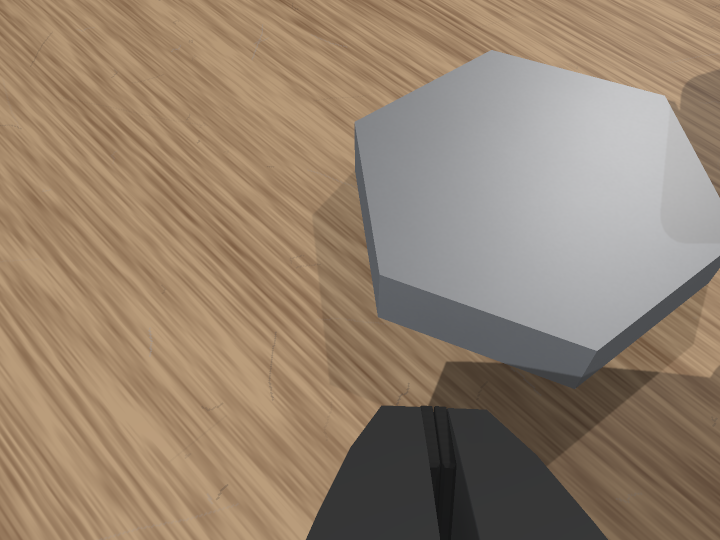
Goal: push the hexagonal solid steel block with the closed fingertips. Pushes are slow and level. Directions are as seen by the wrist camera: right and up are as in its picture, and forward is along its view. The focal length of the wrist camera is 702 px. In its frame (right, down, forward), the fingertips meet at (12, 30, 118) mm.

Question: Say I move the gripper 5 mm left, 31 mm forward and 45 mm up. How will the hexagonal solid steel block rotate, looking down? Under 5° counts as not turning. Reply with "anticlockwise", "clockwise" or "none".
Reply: clockwise
